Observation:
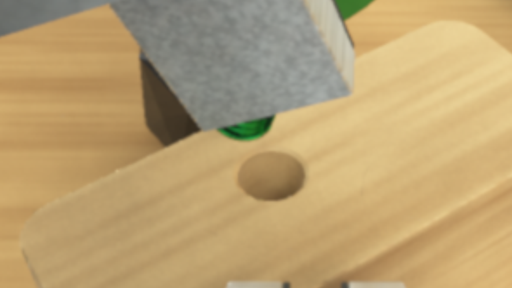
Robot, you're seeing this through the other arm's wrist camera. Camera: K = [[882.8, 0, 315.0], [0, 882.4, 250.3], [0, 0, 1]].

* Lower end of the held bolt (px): (239, 114)
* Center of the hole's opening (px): (271, 173)
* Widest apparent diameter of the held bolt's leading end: 67 px
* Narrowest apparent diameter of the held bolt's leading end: 53 px
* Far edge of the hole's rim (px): (269, 148)
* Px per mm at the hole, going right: 6.6
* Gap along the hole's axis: 9.3 mm
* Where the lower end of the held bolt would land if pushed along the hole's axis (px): (243, 159)
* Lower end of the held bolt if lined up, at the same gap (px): (268, 128)
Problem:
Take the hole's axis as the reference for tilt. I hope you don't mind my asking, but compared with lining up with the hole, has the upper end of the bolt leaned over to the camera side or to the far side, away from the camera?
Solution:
Camera side
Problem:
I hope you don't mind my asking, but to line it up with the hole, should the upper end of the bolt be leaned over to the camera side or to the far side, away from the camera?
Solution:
Far side
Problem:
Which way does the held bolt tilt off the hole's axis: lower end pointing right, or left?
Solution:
Left
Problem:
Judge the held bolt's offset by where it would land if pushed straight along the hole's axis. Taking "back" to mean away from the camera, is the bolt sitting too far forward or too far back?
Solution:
too far back
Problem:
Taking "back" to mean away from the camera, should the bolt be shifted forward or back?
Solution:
forward
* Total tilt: 19°
